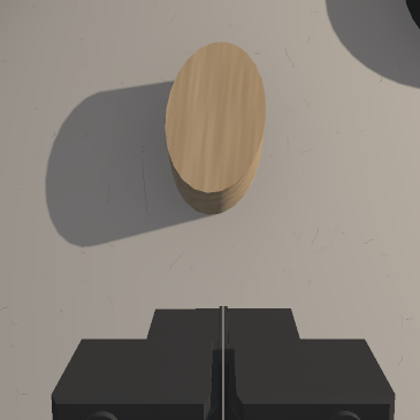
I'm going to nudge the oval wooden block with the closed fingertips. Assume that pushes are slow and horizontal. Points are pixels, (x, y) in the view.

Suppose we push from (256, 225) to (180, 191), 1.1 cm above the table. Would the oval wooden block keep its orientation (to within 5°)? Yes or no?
No
